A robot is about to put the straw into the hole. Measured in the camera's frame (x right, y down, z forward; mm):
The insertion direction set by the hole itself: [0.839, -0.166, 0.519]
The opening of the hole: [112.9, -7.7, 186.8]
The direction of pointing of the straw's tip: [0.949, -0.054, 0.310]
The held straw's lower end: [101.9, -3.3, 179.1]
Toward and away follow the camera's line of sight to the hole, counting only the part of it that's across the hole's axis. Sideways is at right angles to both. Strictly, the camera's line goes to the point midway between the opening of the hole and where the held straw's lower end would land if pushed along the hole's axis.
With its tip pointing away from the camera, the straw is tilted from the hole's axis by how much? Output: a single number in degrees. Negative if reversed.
-11.7
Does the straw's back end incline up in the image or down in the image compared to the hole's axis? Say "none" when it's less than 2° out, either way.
Up
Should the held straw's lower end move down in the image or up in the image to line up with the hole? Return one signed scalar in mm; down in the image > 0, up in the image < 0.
-2
